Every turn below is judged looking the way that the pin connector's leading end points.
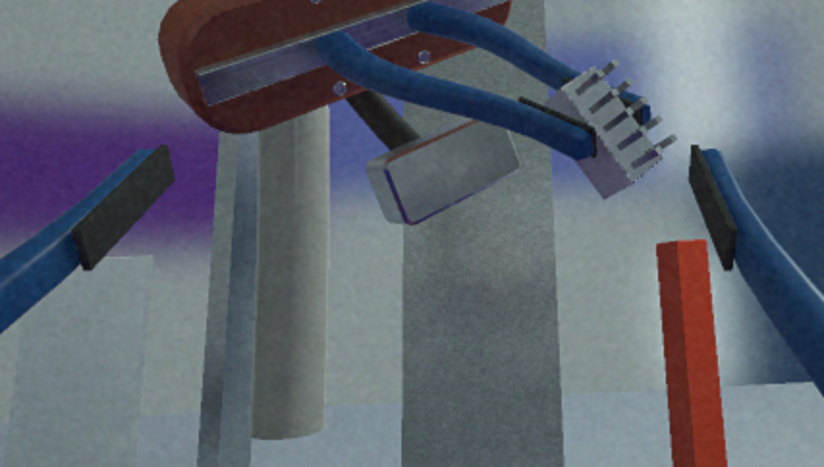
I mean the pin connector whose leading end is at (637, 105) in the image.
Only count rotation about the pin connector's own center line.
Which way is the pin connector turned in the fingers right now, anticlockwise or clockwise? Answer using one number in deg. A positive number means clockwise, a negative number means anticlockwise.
8
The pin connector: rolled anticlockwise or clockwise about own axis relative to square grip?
clockwise
